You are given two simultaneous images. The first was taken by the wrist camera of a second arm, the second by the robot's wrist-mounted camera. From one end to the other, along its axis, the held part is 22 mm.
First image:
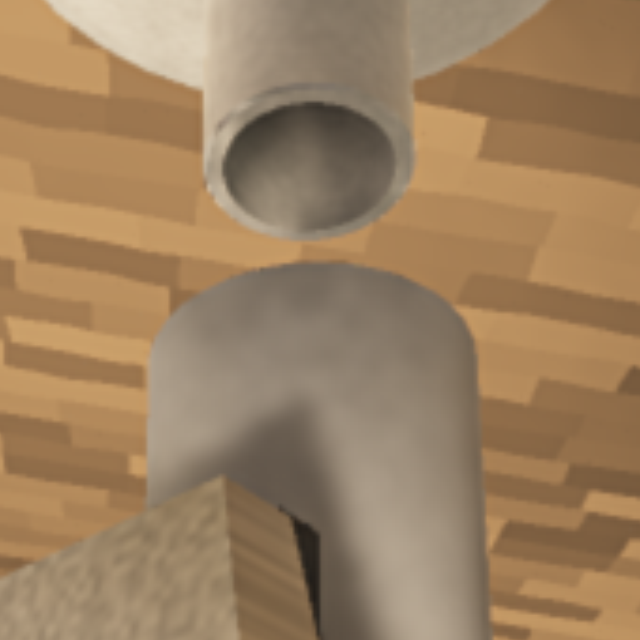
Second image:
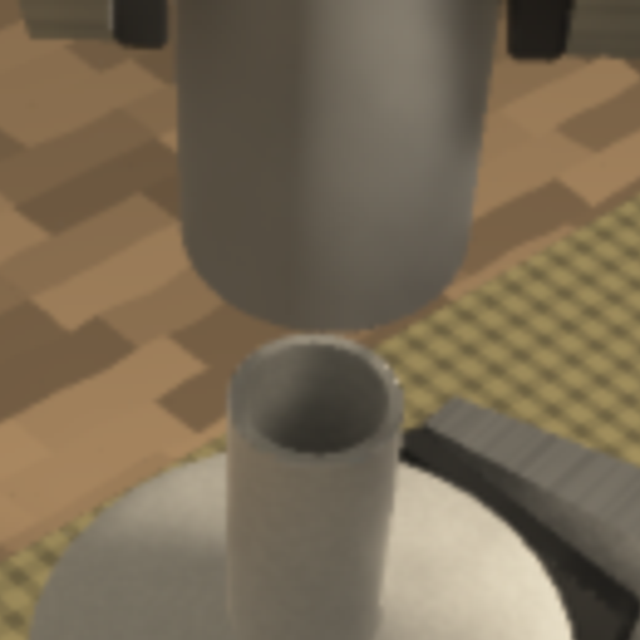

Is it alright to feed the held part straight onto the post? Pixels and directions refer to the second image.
Yes. It's lined up and straight, so slide it straight on.
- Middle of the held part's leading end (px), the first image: [312, 367]
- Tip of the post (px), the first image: [309, 170]
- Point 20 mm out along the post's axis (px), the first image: [314, 528]
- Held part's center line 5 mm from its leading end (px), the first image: [313, 460]
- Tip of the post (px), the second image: [315, 398]
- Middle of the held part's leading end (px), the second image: [324, 229]
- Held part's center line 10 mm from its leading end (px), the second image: [334, 50]
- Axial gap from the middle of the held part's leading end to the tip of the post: 11.4 mm
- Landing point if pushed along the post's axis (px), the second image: [315, 398]
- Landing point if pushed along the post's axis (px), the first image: [309, 170]
